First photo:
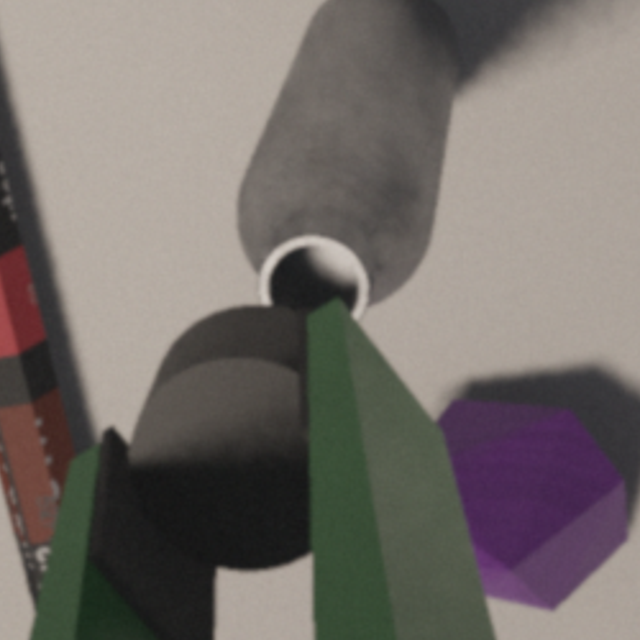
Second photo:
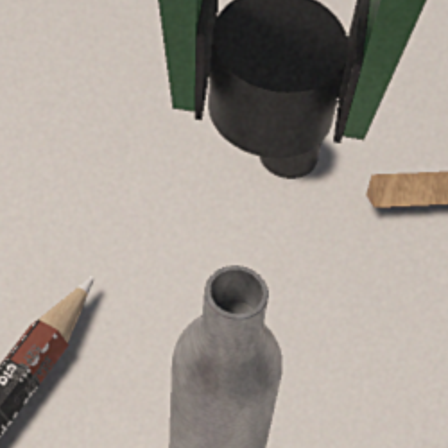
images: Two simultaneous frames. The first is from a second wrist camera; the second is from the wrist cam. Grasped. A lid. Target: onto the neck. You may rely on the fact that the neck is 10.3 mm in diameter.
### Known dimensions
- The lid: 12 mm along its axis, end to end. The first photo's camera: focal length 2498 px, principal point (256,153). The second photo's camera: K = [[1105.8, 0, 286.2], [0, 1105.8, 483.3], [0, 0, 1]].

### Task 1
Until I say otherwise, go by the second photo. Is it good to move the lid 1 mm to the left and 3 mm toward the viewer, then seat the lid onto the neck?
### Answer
Yes. It's already straight, so go ahead.
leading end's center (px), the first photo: (260,405)
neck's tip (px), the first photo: (313,288)
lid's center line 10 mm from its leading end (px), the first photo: (245,456)
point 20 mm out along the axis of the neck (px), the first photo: (291,366)
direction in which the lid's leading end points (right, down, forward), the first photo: [0.11, -0.27, 0.96]
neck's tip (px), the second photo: (236,291)
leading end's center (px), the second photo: (271,109)
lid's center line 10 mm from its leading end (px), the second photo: (279,50)
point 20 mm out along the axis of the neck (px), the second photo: (246,212)
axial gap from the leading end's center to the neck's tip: 37 mm
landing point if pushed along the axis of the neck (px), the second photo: (247,276)
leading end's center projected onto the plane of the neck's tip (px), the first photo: (307,253)
